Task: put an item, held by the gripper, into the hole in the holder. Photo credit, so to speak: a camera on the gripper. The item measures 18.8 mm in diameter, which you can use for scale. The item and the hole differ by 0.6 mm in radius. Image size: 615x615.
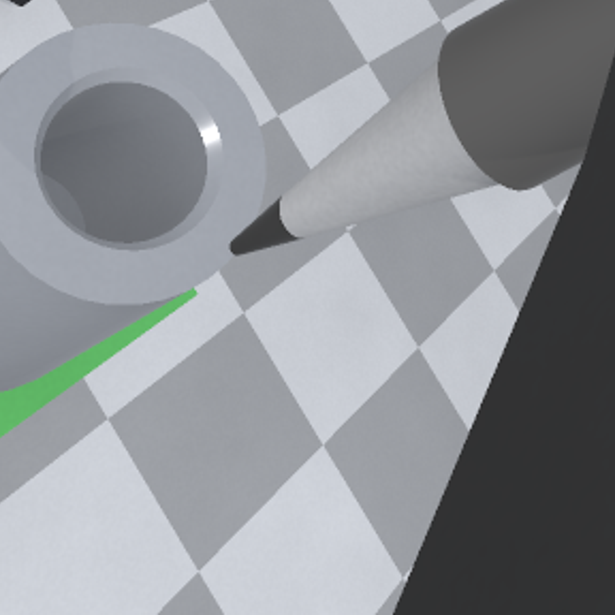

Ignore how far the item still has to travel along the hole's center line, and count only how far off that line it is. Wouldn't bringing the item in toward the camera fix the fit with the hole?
No
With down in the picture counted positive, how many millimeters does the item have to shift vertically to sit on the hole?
-15 mm
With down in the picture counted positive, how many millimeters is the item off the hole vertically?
15 mm
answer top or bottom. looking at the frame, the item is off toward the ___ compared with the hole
bottom
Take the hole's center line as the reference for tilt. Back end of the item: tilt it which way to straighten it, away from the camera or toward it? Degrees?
Toward the camera, 10°
